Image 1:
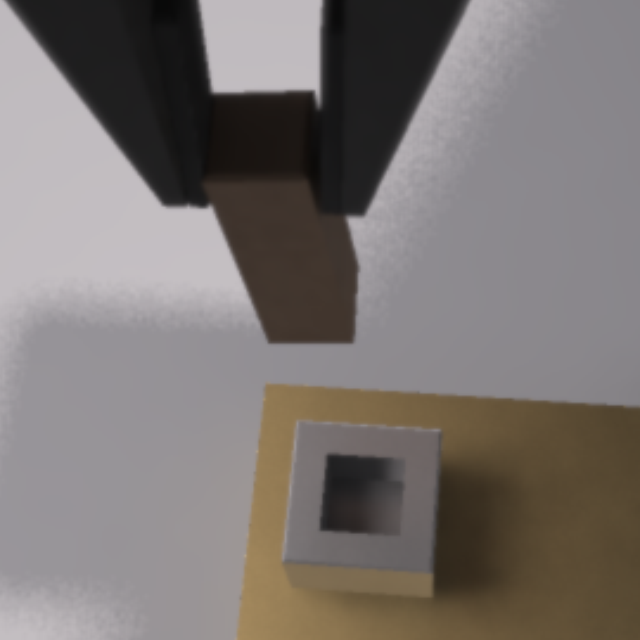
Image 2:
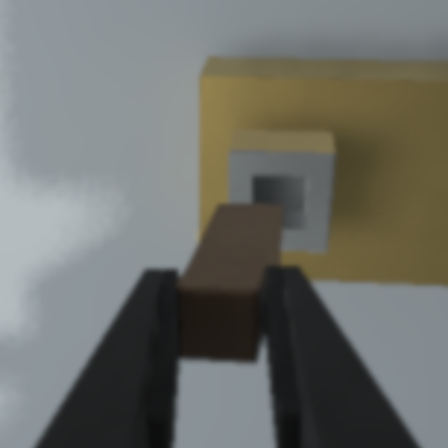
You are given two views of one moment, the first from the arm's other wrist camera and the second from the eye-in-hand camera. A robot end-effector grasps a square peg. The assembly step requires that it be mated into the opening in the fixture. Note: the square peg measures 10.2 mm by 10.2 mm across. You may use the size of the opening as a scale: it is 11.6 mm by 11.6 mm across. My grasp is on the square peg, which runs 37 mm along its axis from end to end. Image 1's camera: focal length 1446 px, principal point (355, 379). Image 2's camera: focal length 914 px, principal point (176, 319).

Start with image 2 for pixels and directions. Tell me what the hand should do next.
Swing the square peg's rear end 5° to the right and 2° away from the viewer, pivoting on its tip. Roll it 2° clockwise, as seen from its rear end. Shift the square peg 4.9 mm to the right and 10.0 mm away from the viewer. Then slide it straight in.
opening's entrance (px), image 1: (362, 494)
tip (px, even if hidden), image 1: (314, 306)
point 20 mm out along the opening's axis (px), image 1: (356, 451)
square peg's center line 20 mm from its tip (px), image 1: (287, 222)
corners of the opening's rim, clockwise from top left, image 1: (326, 453), (405, 458), (400, 536), (319, 530)
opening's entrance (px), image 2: (279, 202)
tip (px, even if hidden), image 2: (250, 233)
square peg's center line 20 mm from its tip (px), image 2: (234, 278)
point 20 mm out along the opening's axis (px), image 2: (278, 237)
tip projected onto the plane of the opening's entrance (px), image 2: (258, 155)
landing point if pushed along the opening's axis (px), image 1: (336, 426)
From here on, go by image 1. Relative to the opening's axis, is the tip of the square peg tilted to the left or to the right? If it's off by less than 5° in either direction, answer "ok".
ok
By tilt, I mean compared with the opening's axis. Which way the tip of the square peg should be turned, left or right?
It should be turned to the left.
